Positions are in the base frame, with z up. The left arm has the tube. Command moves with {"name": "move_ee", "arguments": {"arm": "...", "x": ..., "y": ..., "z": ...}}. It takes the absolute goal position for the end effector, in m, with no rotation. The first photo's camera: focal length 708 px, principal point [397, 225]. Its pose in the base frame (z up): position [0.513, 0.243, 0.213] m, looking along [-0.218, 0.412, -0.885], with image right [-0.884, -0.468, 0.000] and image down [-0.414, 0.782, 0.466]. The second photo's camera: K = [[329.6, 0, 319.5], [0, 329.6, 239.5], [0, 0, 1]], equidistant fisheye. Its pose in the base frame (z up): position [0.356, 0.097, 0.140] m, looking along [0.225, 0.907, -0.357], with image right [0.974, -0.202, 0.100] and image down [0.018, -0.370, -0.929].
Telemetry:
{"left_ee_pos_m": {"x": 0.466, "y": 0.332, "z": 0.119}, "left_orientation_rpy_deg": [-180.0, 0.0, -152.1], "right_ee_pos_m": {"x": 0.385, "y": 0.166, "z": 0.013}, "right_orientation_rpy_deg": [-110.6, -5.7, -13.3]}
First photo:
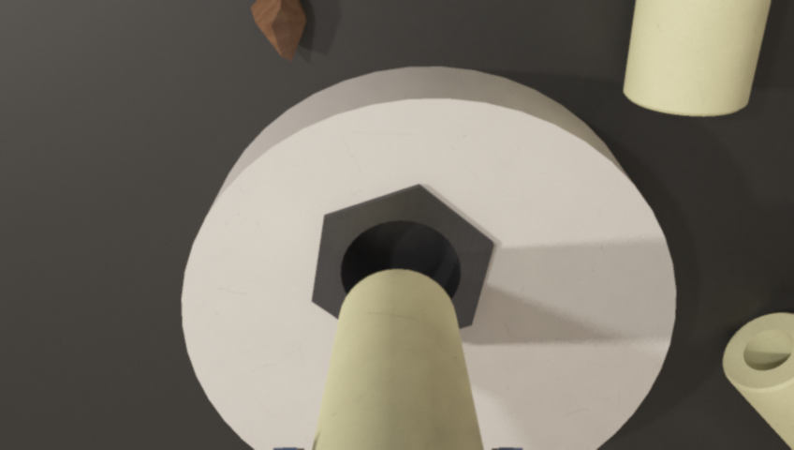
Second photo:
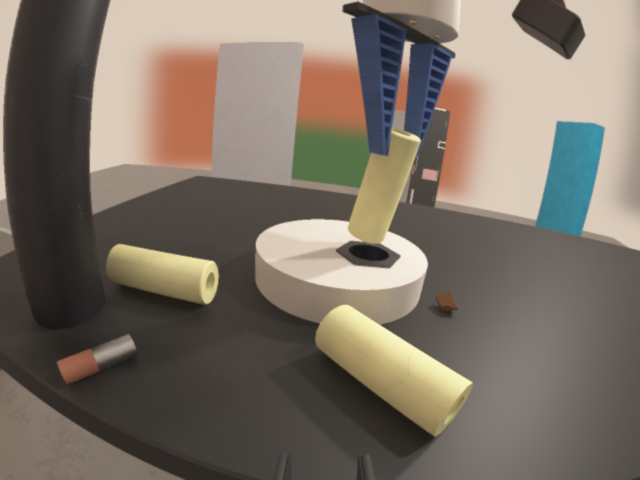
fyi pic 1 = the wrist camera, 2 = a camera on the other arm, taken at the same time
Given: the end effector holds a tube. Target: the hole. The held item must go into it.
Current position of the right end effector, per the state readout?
{"x": 0.385, "y": 0.166, "z": 0.013}
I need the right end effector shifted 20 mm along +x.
{"name": "move_ee", "arguments": {"arm": "right", "x": 0.405, "y": 0.166, "z": 0.013}}
